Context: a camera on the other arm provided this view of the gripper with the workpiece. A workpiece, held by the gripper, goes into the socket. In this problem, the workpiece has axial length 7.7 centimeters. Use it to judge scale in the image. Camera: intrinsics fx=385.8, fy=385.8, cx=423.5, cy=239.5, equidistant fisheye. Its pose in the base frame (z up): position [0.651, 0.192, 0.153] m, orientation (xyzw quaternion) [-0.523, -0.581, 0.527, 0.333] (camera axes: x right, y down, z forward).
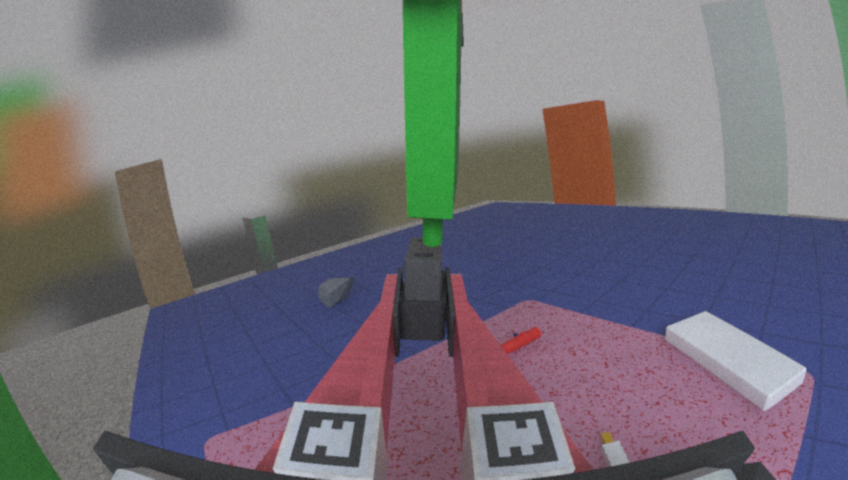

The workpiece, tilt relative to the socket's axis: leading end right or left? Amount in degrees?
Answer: 0°
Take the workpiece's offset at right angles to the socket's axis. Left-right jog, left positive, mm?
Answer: 3.2 mm
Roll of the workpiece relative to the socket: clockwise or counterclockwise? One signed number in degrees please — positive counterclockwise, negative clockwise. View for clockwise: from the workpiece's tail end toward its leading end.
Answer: -5
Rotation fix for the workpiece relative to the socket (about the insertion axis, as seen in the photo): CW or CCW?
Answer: CCW
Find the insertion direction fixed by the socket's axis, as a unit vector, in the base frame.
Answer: [0.04, -0.17, -0.99]
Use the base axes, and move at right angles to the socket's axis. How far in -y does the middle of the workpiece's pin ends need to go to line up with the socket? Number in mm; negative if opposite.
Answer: 4.3
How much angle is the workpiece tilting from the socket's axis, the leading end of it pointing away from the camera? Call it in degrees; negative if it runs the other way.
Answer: 18
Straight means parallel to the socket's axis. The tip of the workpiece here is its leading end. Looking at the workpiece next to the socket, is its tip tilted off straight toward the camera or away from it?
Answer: Its tip is tilted off away from the camera.
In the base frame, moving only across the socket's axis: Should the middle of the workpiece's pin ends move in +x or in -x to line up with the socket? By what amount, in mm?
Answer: 5.1 mm -x
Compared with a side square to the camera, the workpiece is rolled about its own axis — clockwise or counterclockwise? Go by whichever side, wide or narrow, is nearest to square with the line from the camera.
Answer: clockwise
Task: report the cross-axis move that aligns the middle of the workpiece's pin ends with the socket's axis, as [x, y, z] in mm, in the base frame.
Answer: [-5.1, -4.3, 0.6]
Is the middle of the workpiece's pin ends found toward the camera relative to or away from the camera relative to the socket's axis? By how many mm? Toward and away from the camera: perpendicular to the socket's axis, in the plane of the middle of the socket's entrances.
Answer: 5.9 mm toward
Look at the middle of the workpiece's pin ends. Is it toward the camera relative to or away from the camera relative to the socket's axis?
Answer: toward
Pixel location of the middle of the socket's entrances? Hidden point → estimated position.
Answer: (424, 247)
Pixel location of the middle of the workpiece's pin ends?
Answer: (435, 227)
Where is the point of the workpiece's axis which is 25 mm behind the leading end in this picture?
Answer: (436, 143)
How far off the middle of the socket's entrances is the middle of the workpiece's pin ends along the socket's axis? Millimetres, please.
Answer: 7.6 mm
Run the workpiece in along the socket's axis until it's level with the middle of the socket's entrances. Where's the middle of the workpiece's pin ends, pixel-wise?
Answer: (435, 252)
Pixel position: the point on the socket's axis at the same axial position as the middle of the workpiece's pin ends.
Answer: (425, 223)
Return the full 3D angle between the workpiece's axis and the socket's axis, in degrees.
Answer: 18
